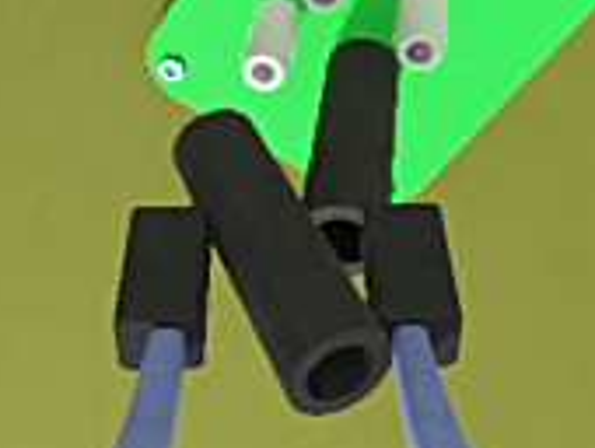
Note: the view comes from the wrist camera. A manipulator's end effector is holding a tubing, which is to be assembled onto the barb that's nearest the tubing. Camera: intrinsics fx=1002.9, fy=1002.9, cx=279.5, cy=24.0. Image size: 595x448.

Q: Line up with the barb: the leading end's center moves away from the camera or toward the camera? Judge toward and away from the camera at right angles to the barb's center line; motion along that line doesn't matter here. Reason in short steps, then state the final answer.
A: Leading end at (214, 144), barb at (263, 73)
Gap along the axis ≈ 15.0 mm
Pushed straight on, it lands at (234, 82)
Its miss has a component of 17.5 px away from the camera
Scale that way ≈ 5.56 px/mm
Offset = 17.5 / 5.56 = 3.1 mm
=> toward

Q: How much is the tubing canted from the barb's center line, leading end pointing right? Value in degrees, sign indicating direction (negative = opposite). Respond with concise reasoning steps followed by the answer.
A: Leading end at (214, 144)
30 mm back along its center line: (300, 300)
If it were straight, that would be at (161, 311)
The difference has a component of 130.3 px right
At about 9.04 px/mm, that's 130.3 / 9.04 = 14.4 mm
Its tail end leans asin(14.4 / 30) = 29° that way, so its leading end points left
=> -29
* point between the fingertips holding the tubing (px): (286, 228)
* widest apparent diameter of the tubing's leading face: 90 px
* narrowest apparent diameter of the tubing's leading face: 67 px
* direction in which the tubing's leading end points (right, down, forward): [-0.37, -0.48, 0.79]
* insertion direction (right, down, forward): [0.14, -0.51, 0.85]
